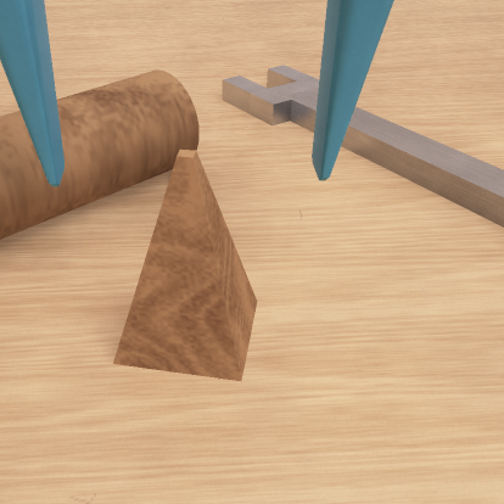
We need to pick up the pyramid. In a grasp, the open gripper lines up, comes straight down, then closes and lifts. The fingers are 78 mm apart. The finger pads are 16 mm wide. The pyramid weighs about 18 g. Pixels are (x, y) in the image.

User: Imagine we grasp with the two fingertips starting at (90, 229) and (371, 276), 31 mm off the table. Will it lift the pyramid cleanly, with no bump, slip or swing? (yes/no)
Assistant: yes
